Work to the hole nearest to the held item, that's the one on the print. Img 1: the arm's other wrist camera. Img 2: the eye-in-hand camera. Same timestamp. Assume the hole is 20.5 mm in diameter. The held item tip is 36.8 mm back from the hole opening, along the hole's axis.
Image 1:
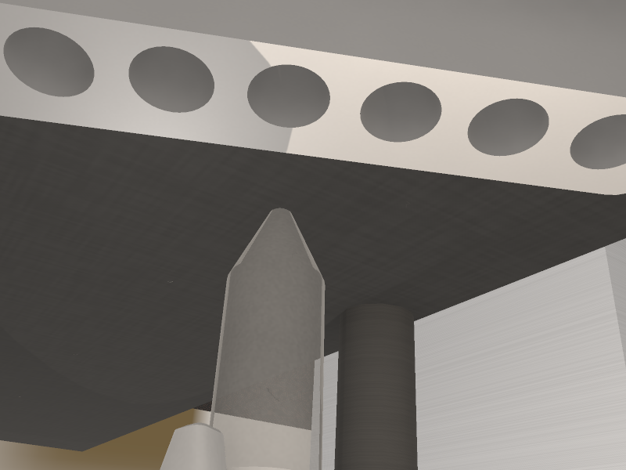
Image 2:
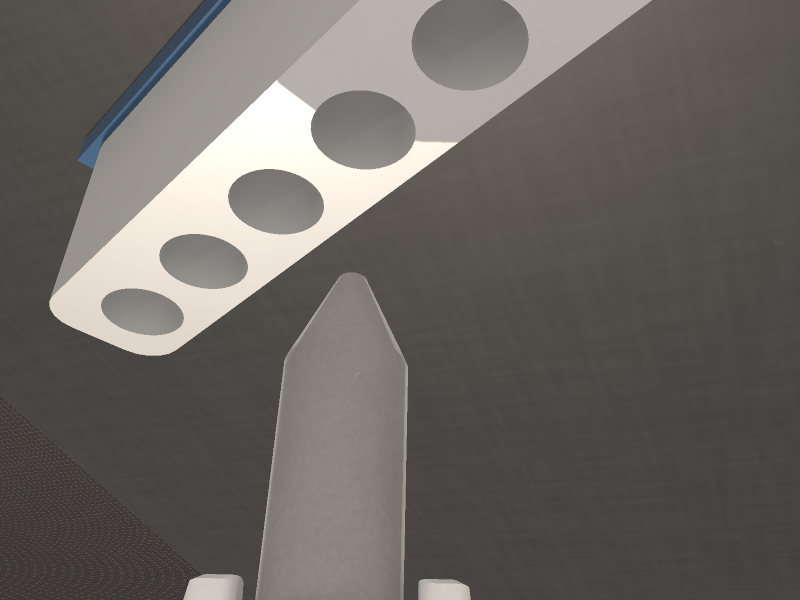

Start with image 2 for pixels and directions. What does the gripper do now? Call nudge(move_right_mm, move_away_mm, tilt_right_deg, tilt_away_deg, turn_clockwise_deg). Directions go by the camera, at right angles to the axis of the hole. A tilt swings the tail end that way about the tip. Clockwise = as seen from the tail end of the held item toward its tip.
nudge(0.0, 0.0, 0, 0, 0)

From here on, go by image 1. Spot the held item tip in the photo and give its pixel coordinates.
(280, 215)

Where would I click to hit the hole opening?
(288, 97)

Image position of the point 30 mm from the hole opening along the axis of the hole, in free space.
(282, 190)

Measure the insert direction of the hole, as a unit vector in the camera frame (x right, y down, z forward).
[0.02, -0.80, 0.59]

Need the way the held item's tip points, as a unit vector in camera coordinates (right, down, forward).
[0.02, -0.80, 0.60]

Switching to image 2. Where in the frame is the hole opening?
(363, 131)

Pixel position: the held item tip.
(352, 281)

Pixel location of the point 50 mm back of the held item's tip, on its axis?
(331, 575)

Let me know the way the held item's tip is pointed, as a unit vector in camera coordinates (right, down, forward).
[0.02, -0.80, 0.59]

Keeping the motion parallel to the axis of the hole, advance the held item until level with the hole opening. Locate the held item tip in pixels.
(363, 131)

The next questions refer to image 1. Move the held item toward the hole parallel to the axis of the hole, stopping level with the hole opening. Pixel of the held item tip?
(288, 97)

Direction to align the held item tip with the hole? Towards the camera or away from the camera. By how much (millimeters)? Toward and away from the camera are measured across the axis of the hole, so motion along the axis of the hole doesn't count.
0.0 mm
